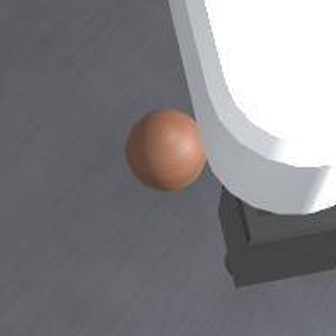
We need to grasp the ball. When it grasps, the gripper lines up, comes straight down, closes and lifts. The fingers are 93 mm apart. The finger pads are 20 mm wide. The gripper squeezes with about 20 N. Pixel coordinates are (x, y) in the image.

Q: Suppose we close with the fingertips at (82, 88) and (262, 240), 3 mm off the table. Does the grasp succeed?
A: Yes
